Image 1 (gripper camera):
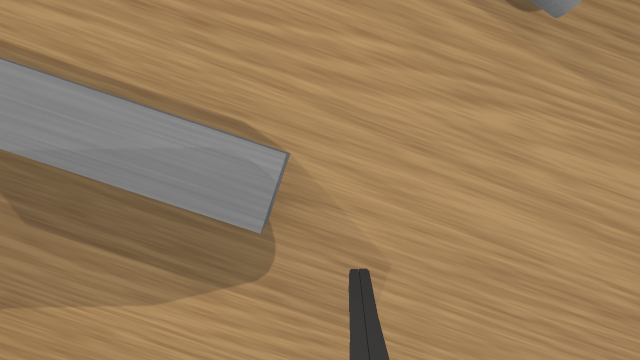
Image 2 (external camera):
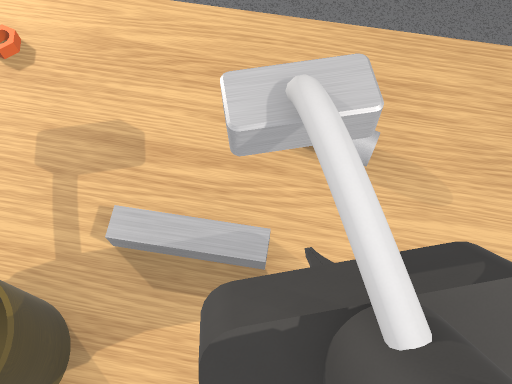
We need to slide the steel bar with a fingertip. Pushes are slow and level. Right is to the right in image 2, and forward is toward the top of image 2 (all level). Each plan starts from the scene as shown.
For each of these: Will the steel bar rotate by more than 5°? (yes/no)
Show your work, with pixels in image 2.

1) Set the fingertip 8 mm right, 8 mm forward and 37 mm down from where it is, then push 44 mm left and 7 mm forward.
Center of mass: [190, 237]
Path: [313, 254] to [254, 245]
The line of the push goes through the center of mass.
That leaves almost no lever to turn it.
Answer: no

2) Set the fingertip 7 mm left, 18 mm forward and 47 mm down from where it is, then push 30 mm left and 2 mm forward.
Center of mass: [190, 237]
Path: [292, 245] to [254, 243]
The line of the push goes through the center of mass.
That leaves almost no lever to turn it.
Answer: no
